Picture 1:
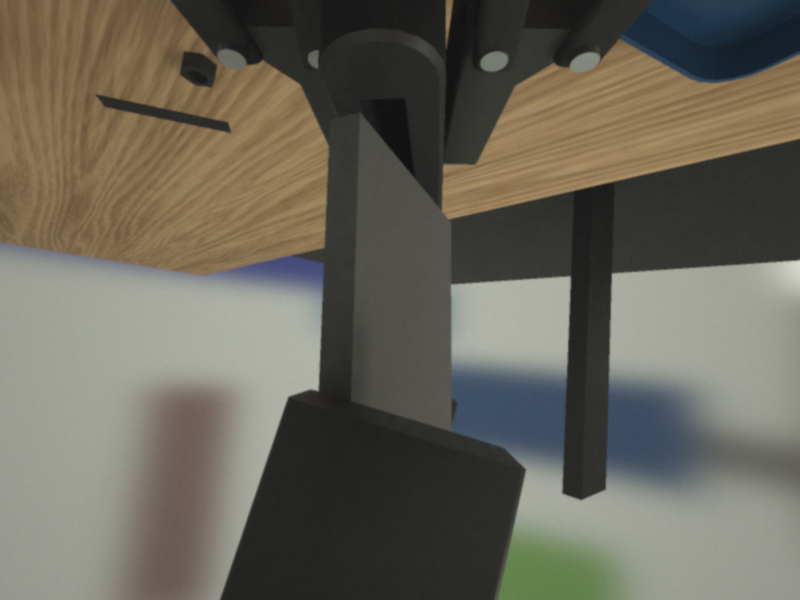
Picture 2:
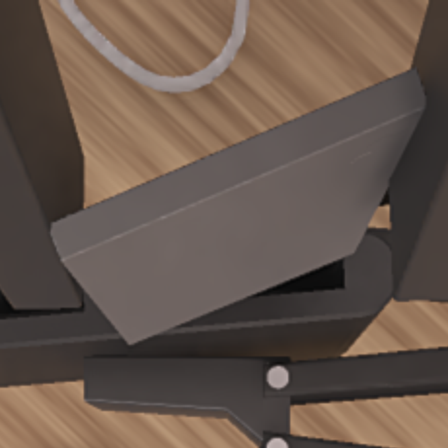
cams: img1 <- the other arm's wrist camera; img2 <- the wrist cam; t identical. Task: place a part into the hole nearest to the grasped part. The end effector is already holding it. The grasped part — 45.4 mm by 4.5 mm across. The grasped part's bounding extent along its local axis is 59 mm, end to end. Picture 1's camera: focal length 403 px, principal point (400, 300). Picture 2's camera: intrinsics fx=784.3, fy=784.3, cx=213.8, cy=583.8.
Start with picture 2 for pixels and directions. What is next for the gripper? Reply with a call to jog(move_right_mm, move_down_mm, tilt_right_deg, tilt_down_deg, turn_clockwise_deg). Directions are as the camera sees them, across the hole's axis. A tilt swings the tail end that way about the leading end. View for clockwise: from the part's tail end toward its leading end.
jog(-2.9, -1.6, 0, 0, 17)
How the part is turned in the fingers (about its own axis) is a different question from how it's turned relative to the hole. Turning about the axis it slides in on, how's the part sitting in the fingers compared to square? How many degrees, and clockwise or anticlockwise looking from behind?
21 degrees anticlockwise
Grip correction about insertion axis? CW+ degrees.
+21°
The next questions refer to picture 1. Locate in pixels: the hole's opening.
(398, 176)
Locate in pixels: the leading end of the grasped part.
(406, 183)
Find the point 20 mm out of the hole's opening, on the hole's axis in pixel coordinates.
(397, 280)
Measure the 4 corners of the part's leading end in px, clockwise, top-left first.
(329, 118), (359, 110), (451, 221), (432, 223)
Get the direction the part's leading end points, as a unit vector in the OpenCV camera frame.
[0.01, -0.99, 0.14]
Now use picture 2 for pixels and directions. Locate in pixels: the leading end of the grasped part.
(236, 288)
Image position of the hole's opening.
(221, 283)
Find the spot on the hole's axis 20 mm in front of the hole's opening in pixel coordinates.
(218, 253)
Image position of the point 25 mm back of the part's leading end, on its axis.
(235, 250)
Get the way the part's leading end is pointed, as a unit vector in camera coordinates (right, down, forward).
[0.03, -0.13, 0.99]
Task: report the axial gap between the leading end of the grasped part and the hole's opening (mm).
2.6 mm
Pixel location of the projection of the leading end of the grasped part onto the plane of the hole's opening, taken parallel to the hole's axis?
(236, 291)
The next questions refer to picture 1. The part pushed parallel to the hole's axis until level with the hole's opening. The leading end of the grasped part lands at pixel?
(407, 170)
